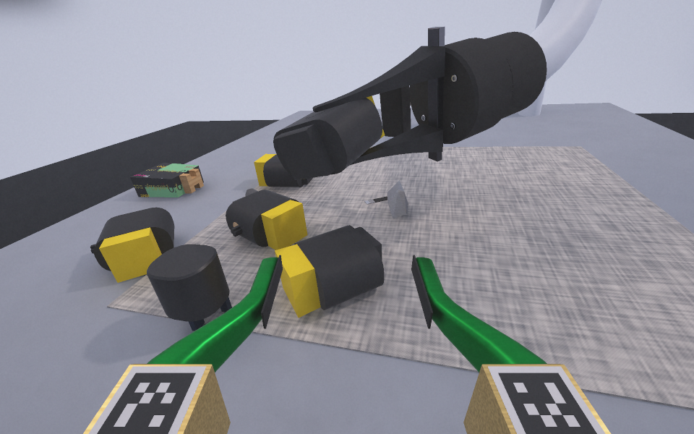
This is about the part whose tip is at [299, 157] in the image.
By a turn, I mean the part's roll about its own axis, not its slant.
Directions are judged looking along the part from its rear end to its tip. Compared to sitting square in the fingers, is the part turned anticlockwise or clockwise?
Clockwise
